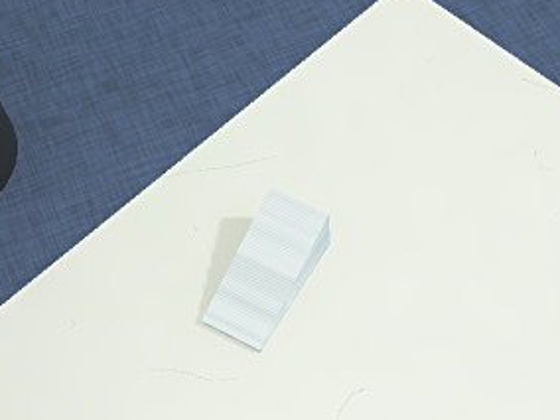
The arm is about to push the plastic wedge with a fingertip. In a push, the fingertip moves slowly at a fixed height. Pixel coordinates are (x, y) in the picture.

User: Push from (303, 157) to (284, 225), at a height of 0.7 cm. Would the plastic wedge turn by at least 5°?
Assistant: No.
